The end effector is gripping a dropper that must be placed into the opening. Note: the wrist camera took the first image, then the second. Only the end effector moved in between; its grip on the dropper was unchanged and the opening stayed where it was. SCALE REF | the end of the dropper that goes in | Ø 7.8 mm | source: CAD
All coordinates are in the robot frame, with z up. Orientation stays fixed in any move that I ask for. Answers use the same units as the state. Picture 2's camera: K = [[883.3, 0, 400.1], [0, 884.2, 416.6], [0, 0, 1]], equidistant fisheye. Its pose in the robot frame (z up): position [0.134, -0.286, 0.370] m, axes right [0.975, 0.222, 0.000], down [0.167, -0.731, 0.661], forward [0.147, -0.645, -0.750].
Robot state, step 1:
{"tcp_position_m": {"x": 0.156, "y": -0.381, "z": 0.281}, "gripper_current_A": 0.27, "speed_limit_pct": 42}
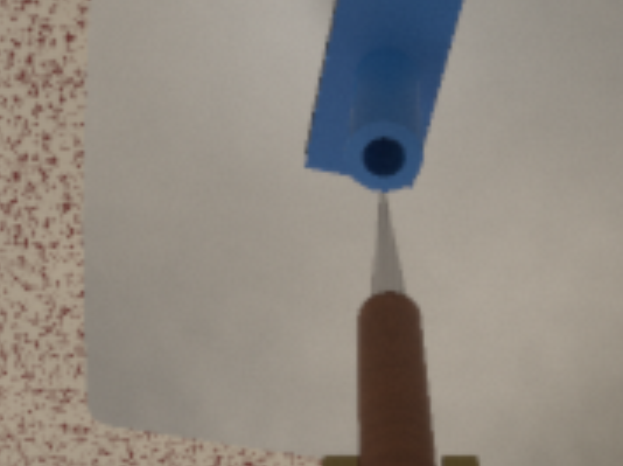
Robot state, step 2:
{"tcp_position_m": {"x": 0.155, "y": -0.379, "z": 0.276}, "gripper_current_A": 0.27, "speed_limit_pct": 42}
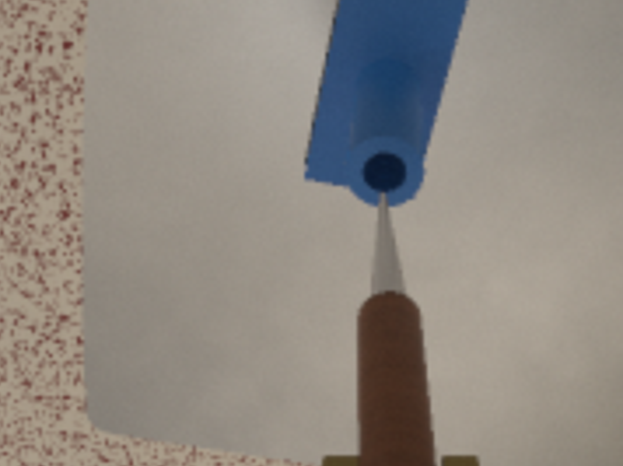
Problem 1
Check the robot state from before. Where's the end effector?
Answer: {"x": 0.155, "y": -0.379, "z": 0.276}
